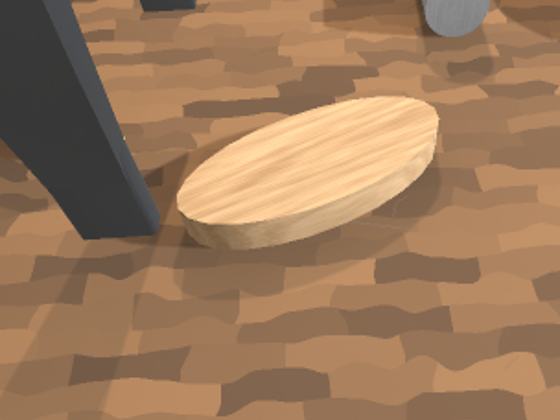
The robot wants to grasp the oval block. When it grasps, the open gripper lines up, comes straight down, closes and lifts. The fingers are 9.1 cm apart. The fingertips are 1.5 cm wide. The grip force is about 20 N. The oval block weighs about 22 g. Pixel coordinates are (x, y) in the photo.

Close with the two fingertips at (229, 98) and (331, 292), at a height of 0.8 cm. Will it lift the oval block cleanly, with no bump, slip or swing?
Yes
